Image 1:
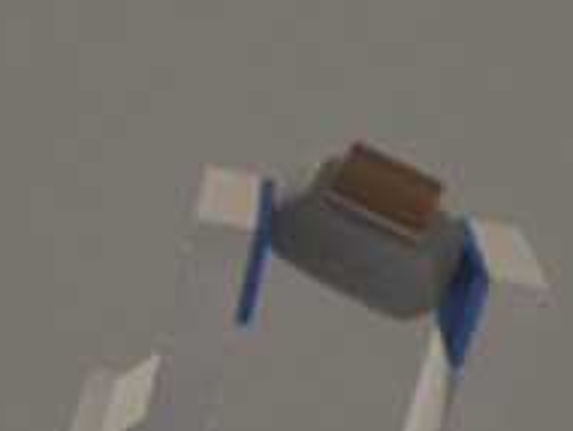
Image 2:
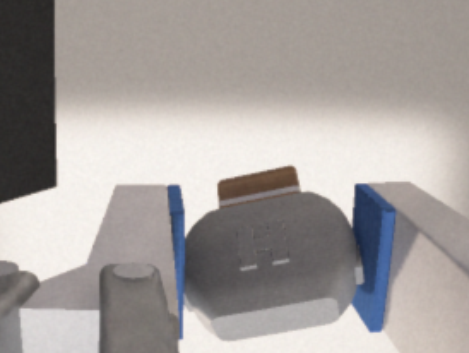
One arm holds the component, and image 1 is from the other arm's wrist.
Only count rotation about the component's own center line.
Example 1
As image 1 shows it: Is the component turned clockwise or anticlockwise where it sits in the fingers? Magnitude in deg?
18° clockwise

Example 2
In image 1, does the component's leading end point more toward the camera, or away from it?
toward

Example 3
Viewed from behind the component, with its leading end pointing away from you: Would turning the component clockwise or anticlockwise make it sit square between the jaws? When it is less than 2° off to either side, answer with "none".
clockwise

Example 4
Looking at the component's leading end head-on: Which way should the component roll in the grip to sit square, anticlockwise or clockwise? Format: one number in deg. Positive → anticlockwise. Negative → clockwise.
18

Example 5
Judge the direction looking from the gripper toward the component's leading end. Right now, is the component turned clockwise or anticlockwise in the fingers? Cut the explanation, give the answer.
anticlockwise
